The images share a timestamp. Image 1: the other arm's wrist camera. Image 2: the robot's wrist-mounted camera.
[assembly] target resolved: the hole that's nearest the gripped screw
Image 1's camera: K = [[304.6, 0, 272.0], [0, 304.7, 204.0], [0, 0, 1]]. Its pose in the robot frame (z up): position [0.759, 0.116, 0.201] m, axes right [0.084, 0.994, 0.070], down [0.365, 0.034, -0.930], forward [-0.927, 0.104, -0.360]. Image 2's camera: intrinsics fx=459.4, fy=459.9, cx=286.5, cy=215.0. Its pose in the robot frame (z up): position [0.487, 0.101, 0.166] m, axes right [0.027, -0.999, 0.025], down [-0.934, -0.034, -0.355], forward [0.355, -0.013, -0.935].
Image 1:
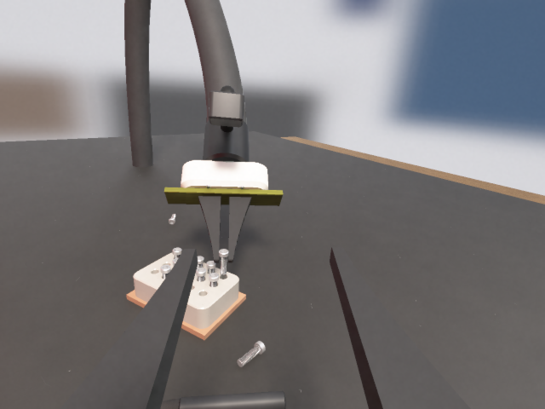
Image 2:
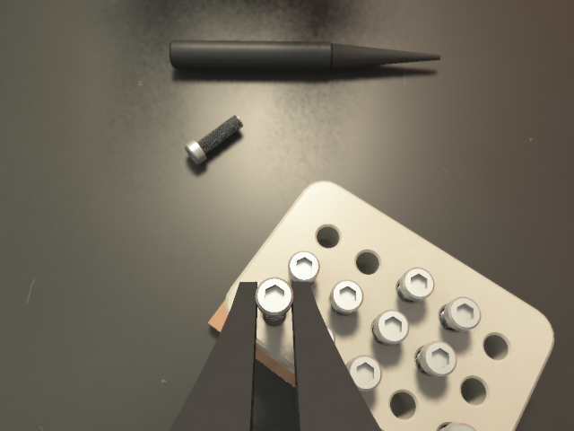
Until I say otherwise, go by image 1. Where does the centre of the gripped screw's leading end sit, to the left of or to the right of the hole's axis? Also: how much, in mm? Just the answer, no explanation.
left, 0.1 mm
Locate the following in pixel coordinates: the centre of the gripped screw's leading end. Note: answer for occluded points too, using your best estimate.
[223, 273]
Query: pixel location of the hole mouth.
[223, 276]
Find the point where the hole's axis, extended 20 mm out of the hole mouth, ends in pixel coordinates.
[223, 258]
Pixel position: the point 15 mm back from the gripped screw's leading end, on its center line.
[223, 259]
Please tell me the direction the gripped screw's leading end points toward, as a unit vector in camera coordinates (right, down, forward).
[-0.07, 0.93, 0.36]
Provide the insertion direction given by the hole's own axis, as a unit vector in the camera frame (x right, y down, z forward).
[-0.07, 0.93, 0.36]
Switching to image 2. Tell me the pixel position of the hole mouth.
[274, 313]
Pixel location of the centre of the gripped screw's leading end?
[274, 311]
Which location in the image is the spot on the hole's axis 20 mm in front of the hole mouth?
[274, 301]
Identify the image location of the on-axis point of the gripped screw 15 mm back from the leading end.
[274, 302]
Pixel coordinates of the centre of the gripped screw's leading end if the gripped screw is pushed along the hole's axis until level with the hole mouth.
[274, 313]
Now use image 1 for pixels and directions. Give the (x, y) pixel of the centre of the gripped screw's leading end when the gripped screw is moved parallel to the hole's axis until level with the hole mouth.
[223, 276]
